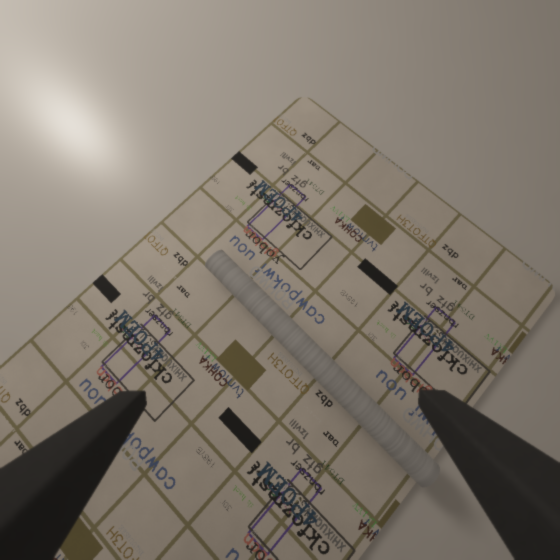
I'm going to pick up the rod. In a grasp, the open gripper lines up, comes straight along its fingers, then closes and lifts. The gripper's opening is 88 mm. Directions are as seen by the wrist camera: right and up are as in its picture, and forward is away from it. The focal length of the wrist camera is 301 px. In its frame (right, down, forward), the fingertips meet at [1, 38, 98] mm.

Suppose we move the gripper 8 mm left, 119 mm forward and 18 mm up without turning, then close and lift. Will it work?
No.

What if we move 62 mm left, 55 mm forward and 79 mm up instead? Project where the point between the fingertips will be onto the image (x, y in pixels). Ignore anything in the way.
[159, 198]

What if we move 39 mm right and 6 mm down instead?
[402, 416]

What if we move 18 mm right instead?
[338, 399]

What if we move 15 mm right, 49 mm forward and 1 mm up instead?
[312, 356]

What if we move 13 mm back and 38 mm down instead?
[282, 550]

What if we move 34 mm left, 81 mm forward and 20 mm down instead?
[224, 378]

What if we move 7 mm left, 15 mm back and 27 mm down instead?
[256, 516]
